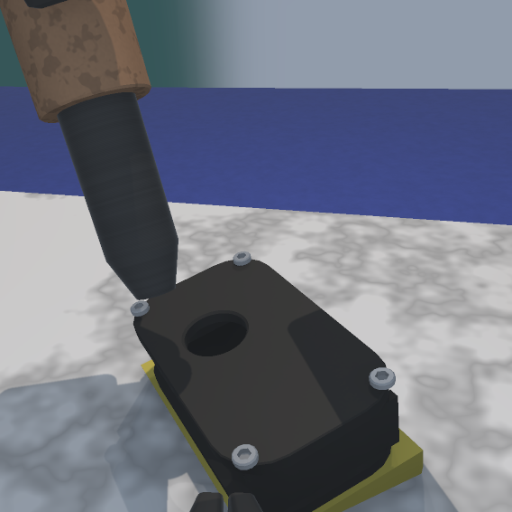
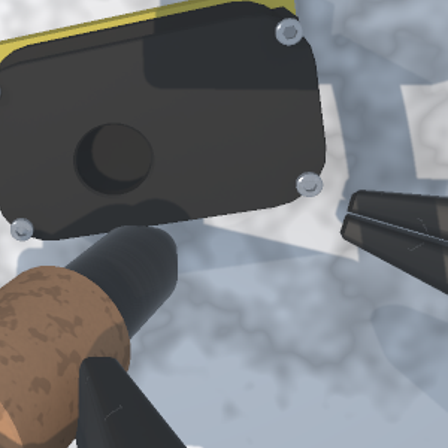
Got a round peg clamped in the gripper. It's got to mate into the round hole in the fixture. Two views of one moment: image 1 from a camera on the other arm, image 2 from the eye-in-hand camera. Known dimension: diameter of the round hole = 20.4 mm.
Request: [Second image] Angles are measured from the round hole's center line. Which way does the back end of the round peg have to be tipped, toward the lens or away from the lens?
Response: Away from the lens

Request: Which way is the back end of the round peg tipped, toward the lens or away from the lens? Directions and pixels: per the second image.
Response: Toward the lens

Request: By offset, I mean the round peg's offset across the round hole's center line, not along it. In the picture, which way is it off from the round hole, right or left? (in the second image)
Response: right

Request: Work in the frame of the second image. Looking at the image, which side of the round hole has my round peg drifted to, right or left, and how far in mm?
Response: Right, 9 mm

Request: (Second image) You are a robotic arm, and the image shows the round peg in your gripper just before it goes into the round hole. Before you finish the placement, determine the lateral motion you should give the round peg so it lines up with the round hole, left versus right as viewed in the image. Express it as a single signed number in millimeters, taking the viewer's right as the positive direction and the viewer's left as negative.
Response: -9 mm

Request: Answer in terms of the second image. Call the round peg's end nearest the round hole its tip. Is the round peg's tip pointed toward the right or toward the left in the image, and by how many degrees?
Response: Toward the right, 24°

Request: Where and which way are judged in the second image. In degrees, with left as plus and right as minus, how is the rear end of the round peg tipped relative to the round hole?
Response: +24°

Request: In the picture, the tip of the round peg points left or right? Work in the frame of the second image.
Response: right

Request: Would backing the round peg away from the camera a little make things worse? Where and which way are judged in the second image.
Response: Yes
